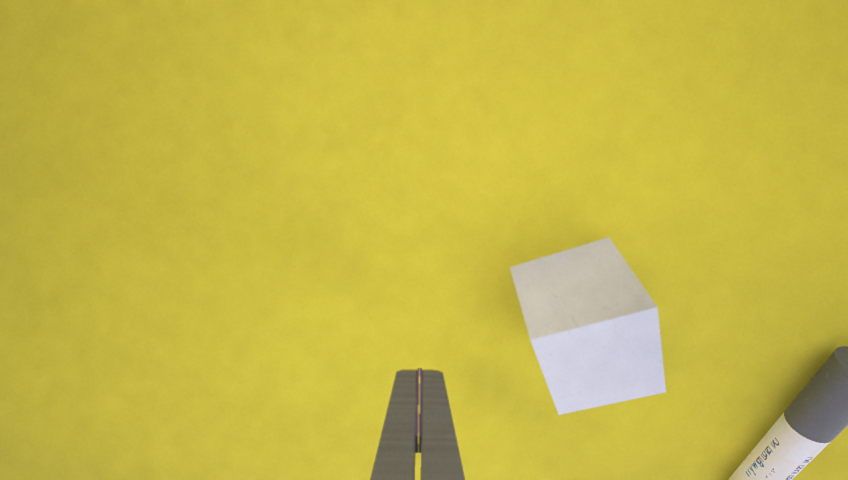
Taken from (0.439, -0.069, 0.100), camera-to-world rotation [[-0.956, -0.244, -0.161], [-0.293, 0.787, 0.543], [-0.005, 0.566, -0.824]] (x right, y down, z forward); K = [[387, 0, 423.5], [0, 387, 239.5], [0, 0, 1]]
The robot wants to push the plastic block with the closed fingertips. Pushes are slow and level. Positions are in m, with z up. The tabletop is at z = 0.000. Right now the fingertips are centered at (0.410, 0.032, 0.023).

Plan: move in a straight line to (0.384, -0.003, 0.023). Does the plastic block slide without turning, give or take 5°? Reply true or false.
false
